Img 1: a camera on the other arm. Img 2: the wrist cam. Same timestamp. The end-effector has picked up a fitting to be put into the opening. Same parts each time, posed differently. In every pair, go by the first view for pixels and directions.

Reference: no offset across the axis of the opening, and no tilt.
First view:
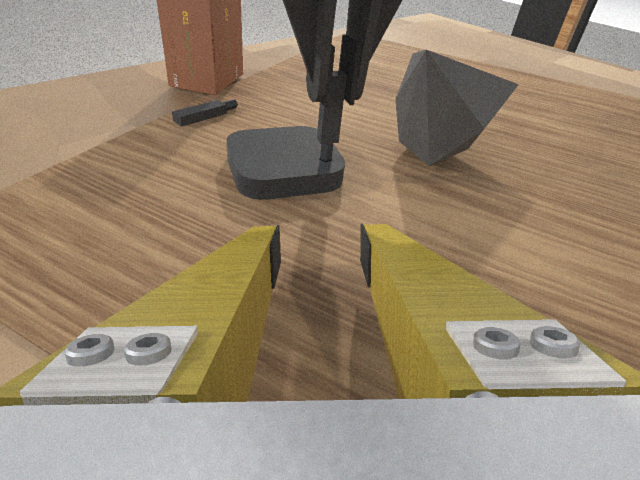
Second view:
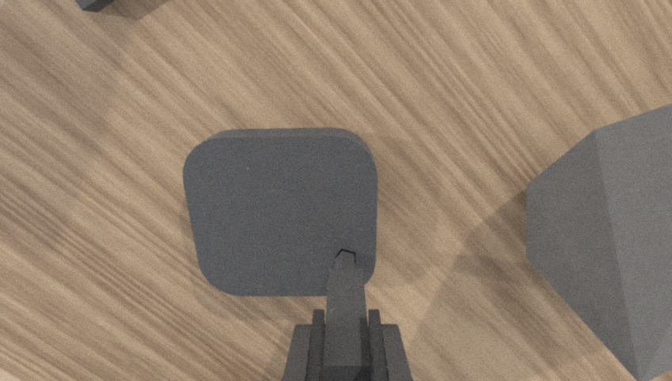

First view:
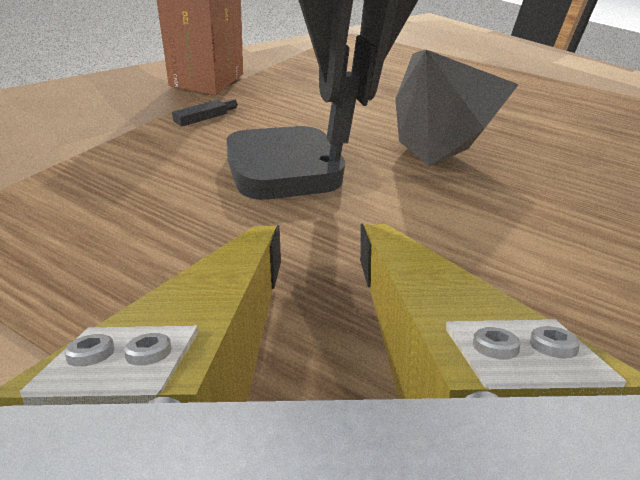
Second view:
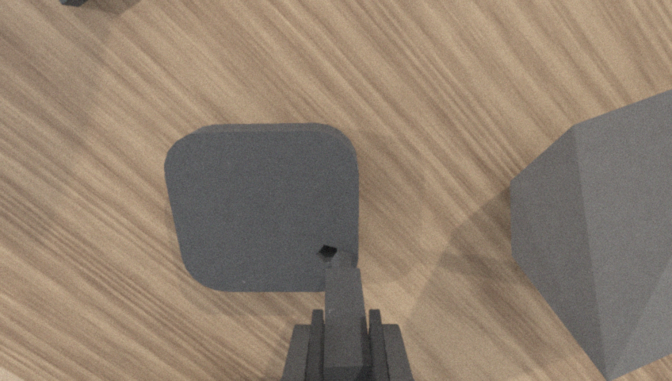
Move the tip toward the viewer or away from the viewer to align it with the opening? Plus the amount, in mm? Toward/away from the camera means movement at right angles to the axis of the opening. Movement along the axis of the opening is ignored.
toward, 1 mm
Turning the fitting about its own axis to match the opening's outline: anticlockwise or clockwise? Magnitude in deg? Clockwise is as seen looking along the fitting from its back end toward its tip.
0°
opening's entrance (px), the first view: (325, 158)
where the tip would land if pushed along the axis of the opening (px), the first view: (334, 158)

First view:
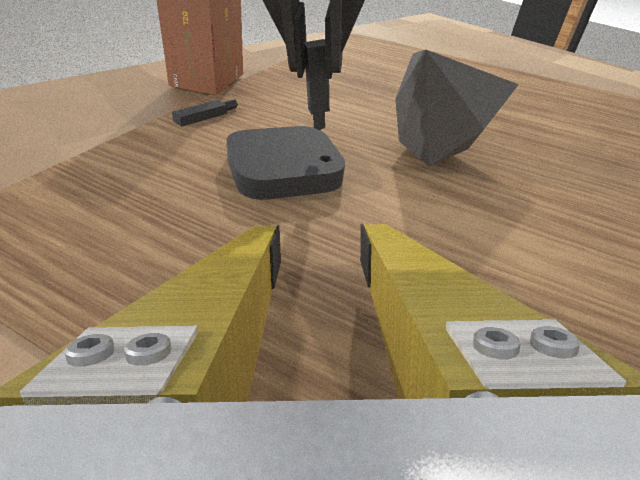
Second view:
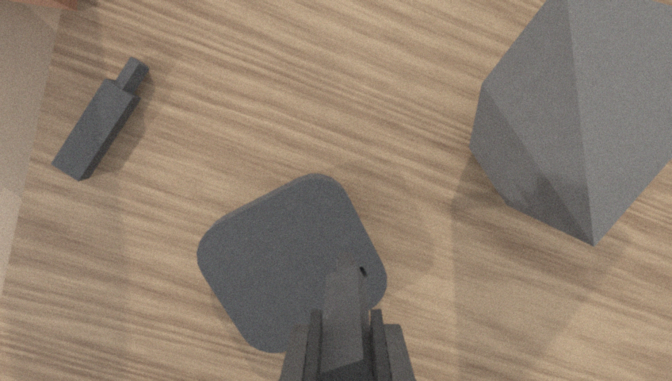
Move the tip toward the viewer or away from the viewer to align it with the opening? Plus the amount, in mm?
toward, 11 mm
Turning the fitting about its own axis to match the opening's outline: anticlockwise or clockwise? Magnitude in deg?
anticlockwise, 2°
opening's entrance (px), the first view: (325, 158)
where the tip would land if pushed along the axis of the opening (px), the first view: (317, 147)

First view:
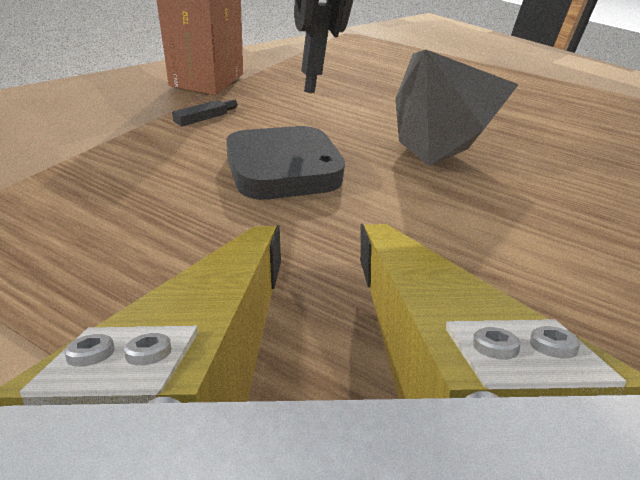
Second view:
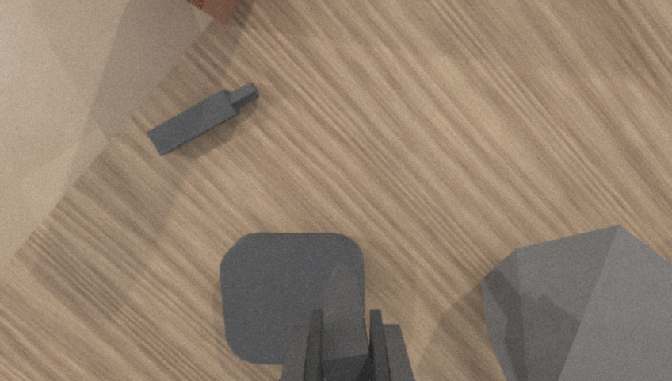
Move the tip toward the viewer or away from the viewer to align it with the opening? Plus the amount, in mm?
toward, 33 mm
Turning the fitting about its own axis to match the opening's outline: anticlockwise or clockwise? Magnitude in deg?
clockwise, 9°
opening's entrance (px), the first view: (325, 158)
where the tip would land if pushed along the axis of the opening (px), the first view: (306, 126)
